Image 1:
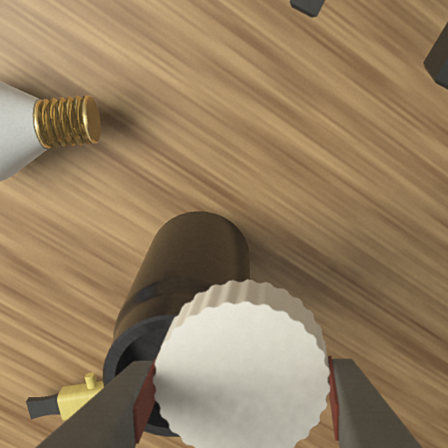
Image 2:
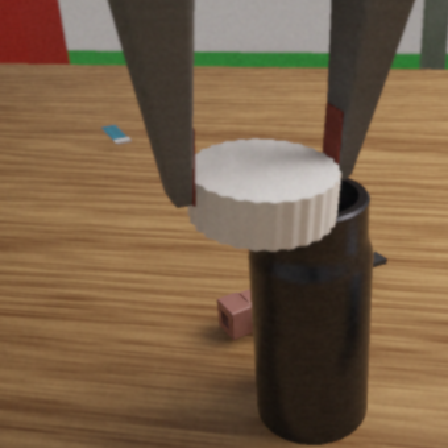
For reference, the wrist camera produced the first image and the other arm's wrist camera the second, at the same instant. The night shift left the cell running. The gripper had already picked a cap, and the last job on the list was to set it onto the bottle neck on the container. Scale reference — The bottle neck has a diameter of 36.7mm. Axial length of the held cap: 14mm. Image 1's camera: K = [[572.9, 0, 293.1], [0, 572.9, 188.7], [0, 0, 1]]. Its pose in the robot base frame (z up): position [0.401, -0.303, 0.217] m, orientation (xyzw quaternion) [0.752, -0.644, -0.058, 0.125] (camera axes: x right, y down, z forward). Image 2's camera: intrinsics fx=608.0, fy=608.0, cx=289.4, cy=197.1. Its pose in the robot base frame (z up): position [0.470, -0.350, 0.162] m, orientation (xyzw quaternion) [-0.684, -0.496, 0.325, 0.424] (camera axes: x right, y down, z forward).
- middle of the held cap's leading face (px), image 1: (245, 355)
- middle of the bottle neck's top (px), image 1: (173, 379)
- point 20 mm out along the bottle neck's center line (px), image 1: (162, 430)
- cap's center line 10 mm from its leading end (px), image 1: (242, 376)
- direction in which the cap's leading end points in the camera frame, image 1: [-0.01, -0.21, 0.98]
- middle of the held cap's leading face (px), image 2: (262, 211)
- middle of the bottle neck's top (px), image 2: (309, 194)
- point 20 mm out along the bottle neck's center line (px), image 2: (309, 131)
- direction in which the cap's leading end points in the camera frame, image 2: [-0.06, 0.89, 0.45]
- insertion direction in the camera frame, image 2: [0.02, 0.90, 0.43]
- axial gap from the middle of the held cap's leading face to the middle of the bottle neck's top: 2 mm
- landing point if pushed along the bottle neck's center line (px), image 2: (262, 218)
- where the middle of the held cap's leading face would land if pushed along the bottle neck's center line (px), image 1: (245, 351)
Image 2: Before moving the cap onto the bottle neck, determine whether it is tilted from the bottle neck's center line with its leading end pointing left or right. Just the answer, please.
left
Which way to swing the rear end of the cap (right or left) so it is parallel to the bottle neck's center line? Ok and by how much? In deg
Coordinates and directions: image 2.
left, 5 deg
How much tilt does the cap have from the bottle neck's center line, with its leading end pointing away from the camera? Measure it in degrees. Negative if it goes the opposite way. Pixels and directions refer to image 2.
2
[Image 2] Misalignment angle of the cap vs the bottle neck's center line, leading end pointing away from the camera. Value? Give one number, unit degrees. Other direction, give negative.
2
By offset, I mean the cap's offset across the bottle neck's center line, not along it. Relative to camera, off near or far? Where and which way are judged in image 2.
Near
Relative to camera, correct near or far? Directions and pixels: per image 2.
Far
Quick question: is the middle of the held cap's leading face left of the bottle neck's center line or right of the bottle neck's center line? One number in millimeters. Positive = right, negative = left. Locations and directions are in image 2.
-14
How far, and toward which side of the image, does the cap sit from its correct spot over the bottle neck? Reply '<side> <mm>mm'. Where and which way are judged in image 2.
left 14mm
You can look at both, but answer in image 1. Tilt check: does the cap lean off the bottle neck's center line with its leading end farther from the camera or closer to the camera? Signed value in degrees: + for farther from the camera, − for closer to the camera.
3
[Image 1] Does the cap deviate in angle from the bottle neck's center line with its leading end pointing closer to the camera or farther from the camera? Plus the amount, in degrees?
farther, 3 deg
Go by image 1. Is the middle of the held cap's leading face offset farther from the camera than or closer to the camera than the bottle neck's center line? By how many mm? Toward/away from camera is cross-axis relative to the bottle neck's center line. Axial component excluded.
closer, 10 mm
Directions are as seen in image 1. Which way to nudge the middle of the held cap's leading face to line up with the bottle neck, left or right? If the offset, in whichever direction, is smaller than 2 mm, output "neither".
left
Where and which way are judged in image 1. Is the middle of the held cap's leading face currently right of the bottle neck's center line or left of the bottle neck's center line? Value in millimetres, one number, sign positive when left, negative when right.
-18
